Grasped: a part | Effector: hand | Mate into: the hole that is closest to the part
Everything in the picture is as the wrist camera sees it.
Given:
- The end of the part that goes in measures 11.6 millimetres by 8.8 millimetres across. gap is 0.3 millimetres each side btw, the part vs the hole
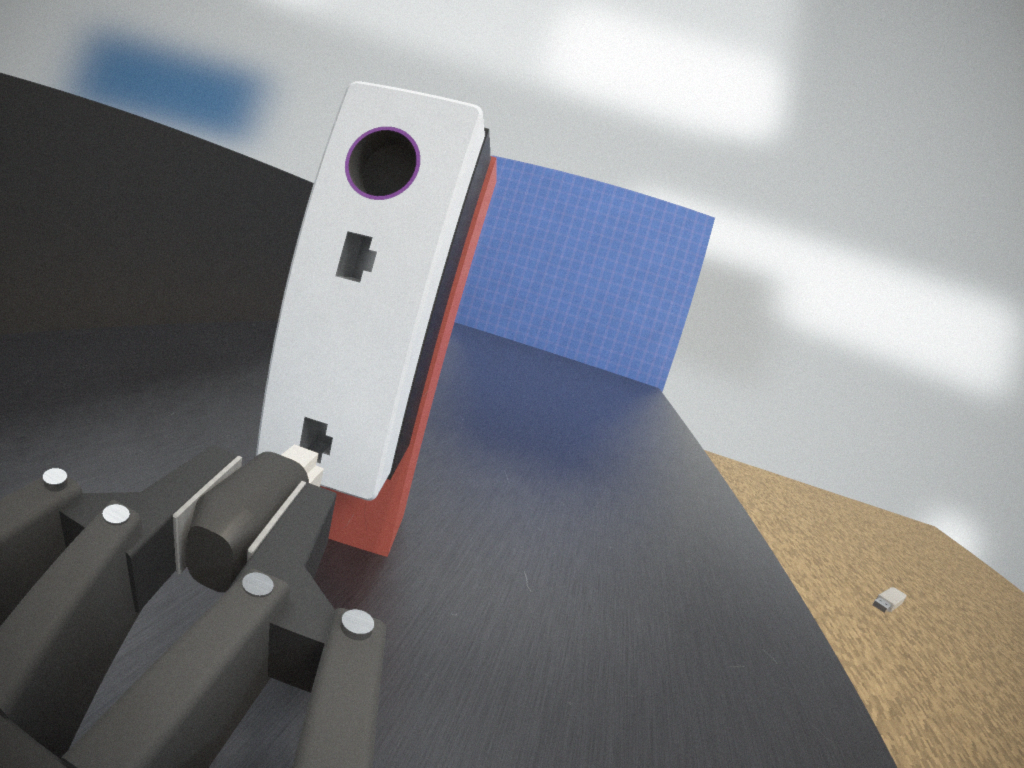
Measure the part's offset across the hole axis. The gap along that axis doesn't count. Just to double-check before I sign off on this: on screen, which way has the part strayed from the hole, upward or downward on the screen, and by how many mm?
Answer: Downward, 2.7 mm
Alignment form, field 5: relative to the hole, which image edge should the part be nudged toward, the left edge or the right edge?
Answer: Left edge
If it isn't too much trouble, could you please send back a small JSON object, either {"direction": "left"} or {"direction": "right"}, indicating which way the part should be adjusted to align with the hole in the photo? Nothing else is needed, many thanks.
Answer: {"direction": "left"}
